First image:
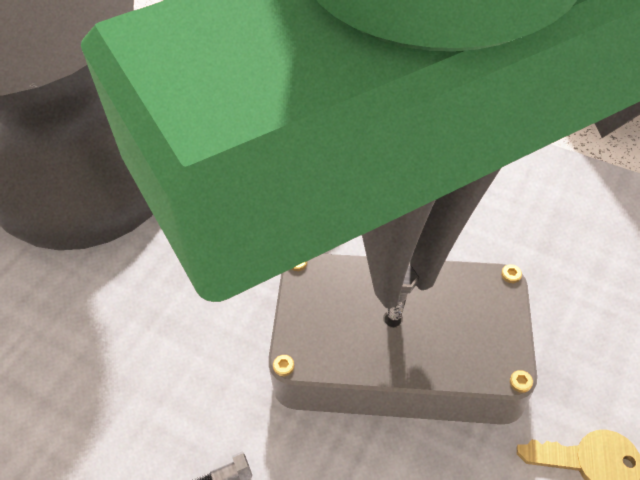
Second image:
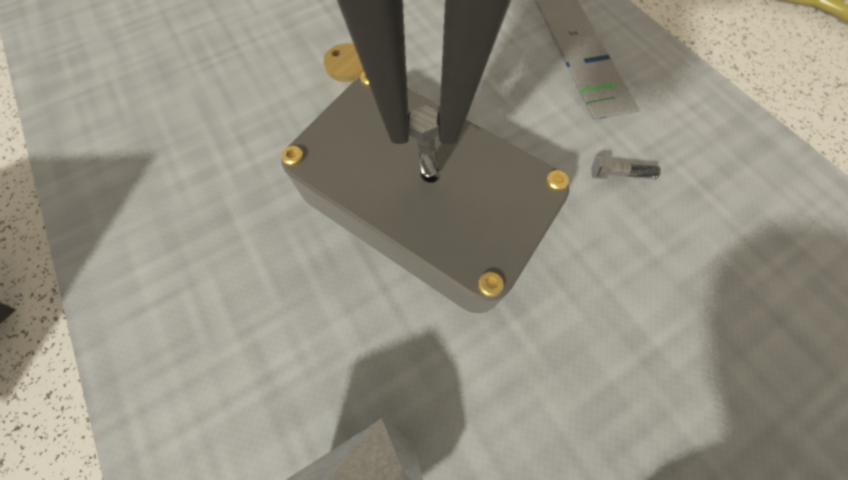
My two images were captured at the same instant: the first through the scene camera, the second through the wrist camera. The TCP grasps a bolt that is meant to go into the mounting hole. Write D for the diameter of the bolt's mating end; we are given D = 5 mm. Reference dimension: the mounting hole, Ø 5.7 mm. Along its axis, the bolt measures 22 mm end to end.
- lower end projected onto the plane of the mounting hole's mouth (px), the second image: (429, 174)
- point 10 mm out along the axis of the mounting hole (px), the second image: (431, 154)
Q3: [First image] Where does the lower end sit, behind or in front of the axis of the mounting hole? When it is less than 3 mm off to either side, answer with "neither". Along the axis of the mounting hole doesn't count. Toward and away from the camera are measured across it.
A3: neither
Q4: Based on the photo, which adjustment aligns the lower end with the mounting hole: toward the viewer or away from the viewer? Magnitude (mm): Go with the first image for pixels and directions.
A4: toward, 0.5 mm
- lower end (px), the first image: (394, 313)
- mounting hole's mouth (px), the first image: (393, 318)
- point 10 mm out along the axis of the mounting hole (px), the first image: (394, 302)
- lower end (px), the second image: (429, 170)
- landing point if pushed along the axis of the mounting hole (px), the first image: (393, 317)
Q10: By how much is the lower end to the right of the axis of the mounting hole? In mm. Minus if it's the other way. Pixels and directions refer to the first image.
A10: 0.3
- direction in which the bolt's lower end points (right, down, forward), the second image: [0.08, 0.41, 0.91]
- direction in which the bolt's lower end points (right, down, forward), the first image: [-0.05, 0.61, 0.79]
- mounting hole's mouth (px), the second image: (430, 173)
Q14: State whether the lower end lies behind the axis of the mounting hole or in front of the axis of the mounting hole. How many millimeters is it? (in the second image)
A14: in front, 0.3 mm
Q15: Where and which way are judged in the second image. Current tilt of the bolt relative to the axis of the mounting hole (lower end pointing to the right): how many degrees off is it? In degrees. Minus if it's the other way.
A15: 5
